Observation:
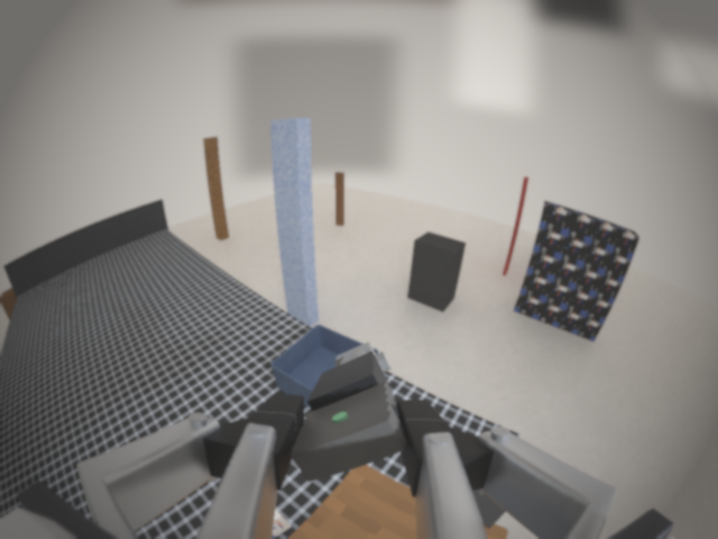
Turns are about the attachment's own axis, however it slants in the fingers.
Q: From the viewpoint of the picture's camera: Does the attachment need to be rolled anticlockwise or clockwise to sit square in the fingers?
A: Clockwise
